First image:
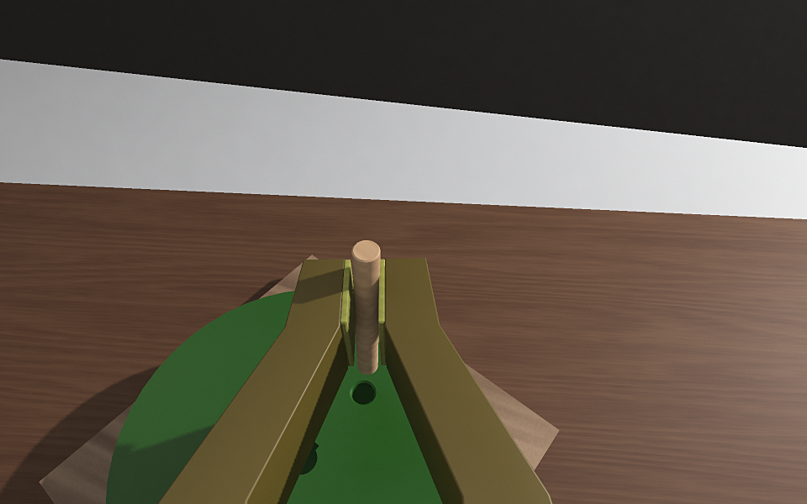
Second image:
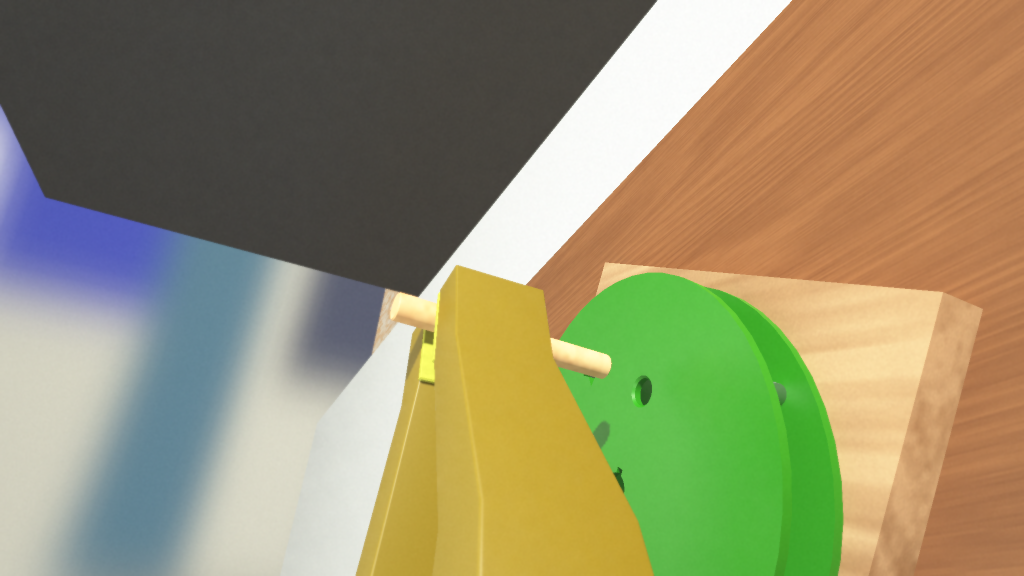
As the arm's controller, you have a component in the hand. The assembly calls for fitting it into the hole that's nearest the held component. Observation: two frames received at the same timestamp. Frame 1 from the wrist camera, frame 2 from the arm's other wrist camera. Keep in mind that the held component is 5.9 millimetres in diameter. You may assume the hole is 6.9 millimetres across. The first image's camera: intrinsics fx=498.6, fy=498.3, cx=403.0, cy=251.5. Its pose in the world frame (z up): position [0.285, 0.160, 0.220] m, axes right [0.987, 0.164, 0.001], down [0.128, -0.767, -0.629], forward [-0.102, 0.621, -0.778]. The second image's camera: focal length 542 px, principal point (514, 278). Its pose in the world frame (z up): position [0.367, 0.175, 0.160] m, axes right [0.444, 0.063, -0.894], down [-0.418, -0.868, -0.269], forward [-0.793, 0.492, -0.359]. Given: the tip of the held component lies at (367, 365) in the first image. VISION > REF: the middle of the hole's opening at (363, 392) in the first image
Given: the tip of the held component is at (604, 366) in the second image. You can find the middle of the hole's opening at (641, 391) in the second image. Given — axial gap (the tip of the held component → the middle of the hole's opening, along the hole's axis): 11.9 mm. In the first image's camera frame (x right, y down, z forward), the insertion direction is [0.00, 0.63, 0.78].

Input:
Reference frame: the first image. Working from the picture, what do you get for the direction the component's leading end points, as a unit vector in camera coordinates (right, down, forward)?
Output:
[-0.05, 0.63, 0.77]
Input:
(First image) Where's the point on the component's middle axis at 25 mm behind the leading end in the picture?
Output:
(367, 320)
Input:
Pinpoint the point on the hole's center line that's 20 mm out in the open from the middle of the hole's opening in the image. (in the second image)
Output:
(572, 374)
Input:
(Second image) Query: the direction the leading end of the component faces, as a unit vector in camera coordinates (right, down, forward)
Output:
[0.87, 0.30, 0.39]
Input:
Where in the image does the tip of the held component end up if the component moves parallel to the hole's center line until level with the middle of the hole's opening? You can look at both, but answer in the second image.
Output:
(644, 376)
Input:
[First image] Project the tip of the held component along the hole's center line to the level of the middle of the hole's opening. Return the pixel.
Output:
(369, 383)
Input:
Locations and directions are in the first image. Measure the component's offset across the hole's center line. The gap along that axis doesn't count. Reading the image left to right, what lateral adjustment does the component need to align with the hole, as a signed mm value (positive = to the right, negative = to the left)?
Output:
-2.4 mm
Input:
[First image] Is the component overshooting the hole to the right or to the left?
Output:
right
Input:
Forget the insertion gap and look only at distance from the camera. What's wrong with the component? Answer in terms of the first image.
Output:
Too far from the camera.
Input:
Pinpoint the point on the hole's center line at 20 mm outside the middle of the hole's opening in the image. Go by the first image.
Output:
(358, 362)
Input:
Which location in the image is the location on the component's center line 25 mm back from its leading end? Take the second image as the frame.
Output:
(514, 340)
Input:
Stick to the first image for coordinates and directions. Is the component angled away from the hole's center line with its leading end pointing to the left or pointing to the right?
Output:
left
